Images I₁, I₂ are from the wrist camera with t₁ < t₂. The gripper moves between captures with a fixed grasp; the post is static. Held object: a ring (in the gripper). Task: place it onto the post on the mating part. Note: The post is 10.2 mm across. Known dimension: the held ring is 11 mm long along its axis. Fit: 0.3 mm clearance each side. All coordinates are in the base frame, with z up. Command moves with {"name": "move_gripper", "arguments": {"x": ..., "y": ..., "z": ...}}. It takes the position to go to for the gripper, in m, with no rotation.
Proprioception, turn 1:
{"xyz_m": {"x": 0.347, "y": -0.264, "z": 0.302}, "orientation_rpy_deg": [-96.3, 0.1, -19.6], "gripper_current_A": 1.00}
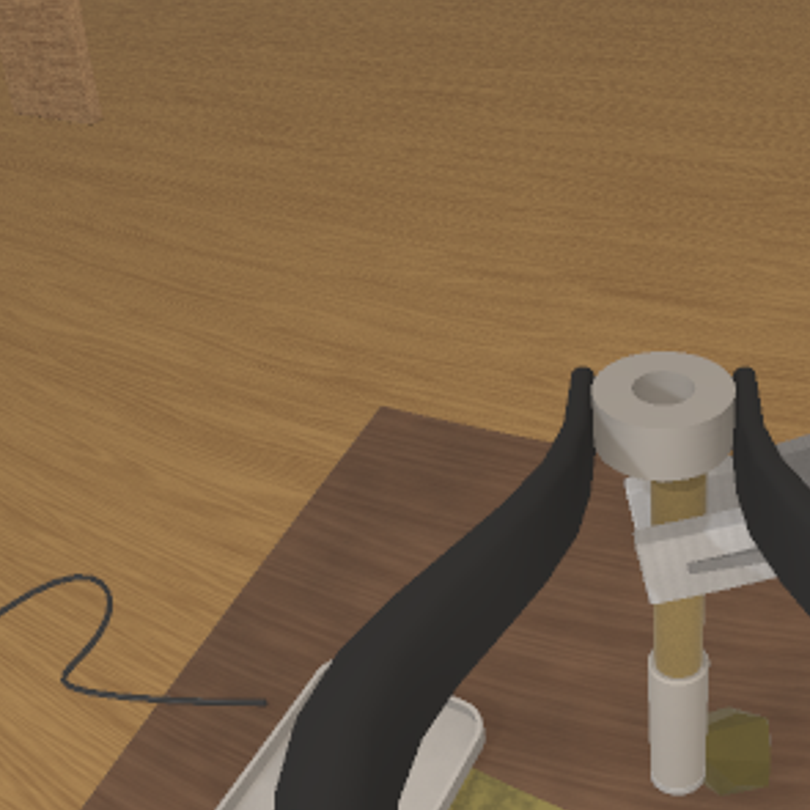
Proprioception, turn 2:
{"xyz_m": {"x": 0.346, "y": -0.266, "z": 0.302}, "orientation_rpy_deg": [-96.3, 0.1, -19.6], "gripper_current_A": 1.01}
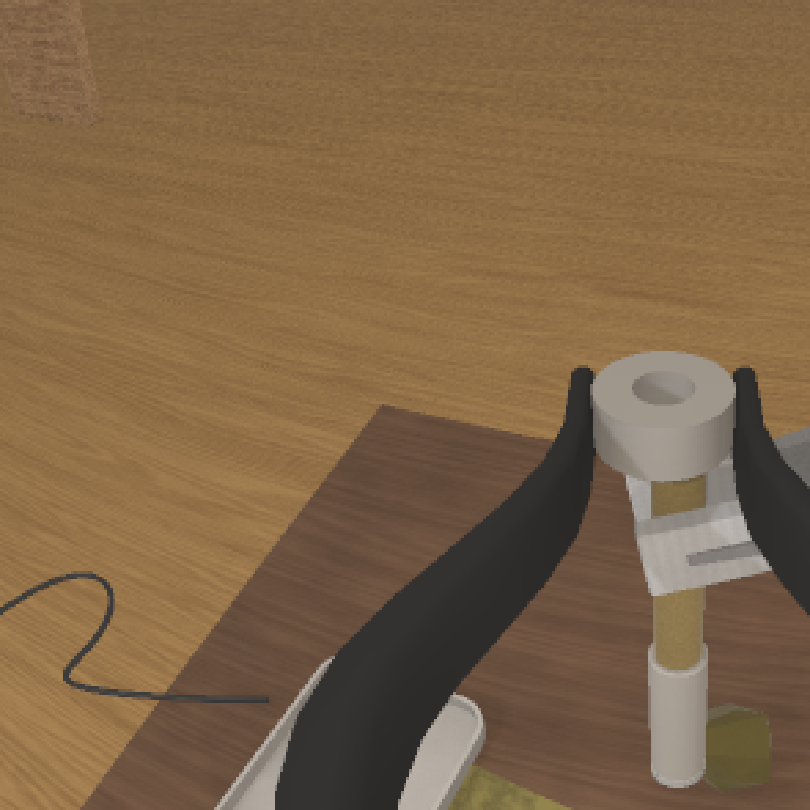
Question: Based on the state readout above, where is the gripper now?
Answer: {"x": 0.346, "y": -0.266, "z": 0.302}

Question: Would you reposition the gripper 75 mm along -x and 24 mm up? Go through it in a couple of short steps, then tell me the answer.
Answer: Now at {"x": 0.346, "y": -0.266, "z": 0.302}
Move by {"x": -0.075, "y": 0.000, "z": 0.024}
x: 0.346 - 0.075 = 0.271
y: -0.266 + 0.000 = -0.266
z: 0.302 + 0.024 = 0.326
Answer: {"name": "move_gripper", "arguments": {"x": 0.271, "y": -0.266, "z": 0.326}}

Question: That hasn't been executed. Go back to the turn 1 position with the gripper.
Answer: {"name": "move_gripper", "arguments": {"x": 0.347, "y": -0.264, "z": 0.302}}
